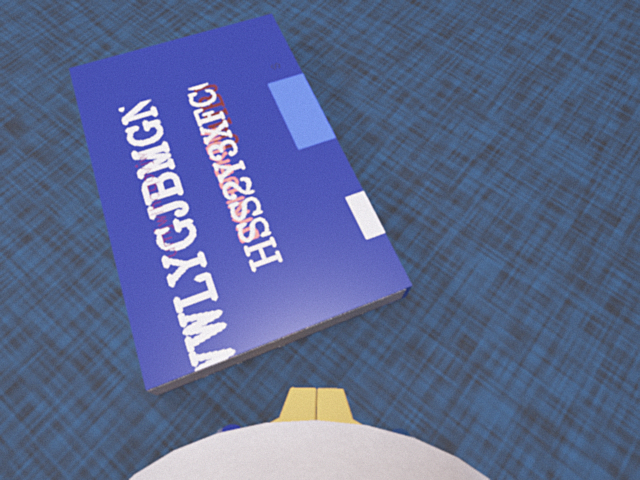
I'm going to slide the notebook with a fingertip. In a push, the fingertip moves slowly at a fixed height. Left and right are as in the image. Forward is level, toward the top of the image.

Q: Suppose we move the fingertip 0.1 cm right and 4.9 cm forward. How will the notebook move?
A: It slides, and turns counterclockwise by about 10° (seen from above).

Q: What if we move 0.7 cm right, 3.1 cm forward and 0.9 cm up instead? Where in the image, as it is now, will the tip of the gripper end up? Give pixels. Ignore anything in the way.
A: (338, 294)

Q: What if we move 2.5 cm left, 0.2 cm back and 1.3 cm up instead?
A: (222, 408)
